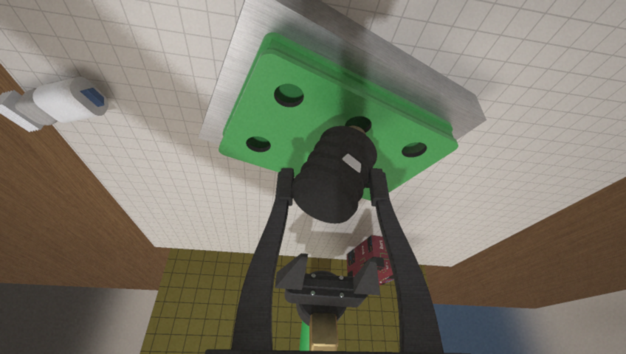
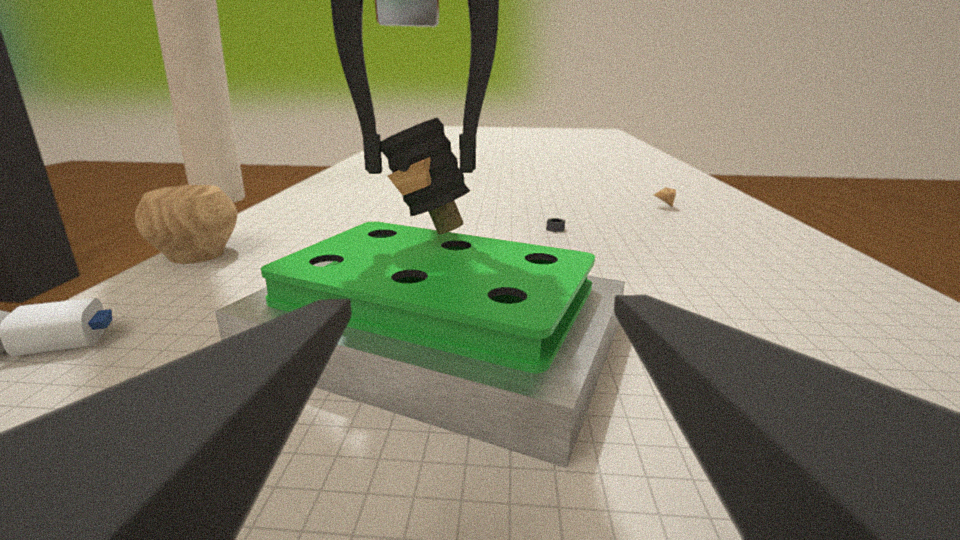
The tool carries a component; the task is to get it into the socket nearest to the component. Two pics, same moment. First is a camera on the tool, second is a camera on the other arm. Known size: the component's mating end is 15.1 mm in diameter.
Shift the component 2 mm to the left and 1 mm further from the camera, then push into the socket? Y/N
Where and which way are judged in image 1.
No. That move goes the wrong way. Tilt the component's rear end 20.1 degrees to the right and 12.9 degrees further from the camera, pivoting on its tip. Move the component 2 mm to the right and 1 mm further from the camera. Then guide it straight in.

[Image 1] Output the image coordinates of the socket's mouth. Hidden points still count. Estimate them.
(358, 125)

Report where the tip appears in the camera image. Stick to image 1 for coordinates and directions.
(354, 135)

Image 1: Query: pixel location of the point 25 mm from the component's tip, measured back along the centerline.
(341, 162)

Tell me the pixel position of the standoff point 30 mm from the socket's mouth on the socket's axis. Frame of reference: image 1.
(361, 165)

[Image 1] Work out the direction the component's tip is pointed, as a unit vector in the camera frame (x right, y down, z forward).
[0.39, -0.68, 0.62]

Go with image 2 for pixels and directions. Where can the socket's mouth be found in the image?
(456, 245)

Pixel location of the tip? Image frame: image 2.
(451, 228)

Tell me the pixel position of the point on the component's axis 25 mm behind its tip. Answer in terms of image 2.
(432, 184)

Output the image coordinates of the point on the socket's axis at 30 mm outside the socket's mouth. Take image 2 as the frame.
(456, 189)

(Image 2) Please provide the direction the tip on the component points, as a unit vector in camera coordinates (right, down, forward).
[0.38, 0.89, 0.25]

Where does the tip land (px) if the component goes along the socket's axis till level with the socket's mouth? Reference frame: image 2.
(451, 244)

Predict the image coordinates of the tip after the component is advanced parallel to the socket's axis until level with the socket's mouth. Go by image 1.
(354, 124)

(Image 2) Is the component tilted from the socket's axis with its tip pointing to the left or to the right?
Right
